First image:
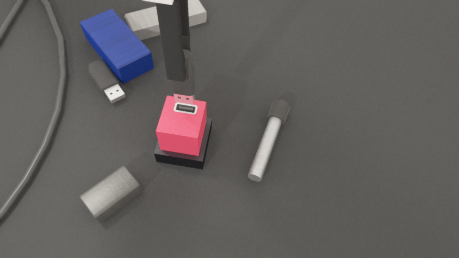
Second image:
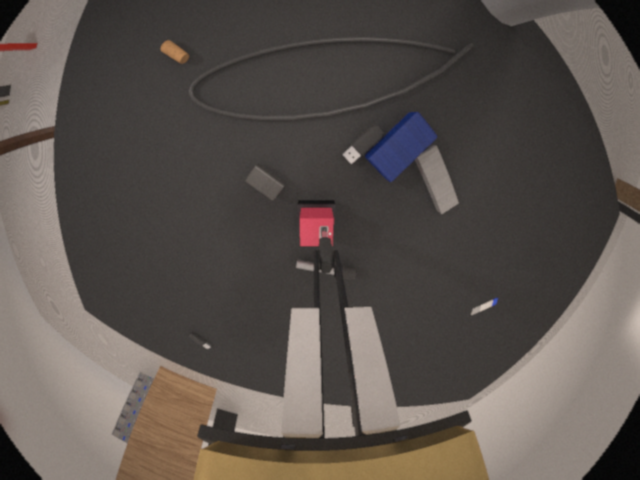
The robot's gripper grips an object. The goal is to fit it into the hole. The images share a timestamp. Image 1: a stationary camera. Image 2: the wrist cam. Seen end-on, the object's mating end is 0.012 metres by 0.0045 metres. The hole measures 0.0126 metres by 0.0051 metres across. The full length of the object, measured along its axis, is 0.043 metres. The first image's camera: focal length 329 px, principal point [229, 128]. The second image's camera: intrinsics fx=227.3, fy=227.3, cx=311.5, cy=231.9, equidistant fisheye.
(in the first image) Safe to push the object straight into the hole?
Yes. It's lined up and straight, so slide it straight in.
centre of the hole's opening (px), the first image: [185, 108]
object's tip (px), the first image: [184, 100]
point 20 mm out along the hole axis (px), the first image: [183, 89]
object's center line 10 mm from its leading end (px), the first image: [183, 91]
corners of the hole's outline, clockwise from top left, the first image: [177, 103], [195, 106], [194, 113], [175, 109]
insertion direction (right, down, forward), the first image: [-0.06, 0.52, 0.85]
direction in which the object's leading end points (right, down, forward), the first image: [-0.06, 0.52, 0.85]
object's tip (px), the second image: [324, 238]
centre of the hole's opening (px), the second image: [323, 233]
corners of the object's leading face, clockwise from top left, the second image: [321, 231], [327, 231], [326, 244], [321, 244]
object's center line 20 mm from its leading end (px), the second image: [325, 250]
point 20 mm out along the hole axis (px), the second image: [324, 245]
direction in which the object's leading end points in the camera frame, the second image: [0.01, -0.44, 0.90]
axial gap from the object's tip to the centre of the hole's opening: 8.4 mm
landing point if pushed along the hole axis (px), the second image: [324, 233]
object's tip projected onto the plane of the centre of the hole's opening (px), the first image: [185, 108]
